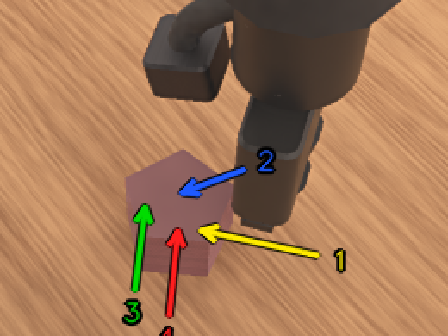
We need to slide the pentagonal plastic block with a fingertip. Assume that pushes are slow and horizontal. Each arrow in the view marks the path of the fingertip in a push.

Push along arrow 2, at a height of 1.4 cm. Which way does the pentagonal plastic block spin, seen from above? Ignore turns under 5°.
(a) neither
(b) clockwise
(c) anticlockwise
c
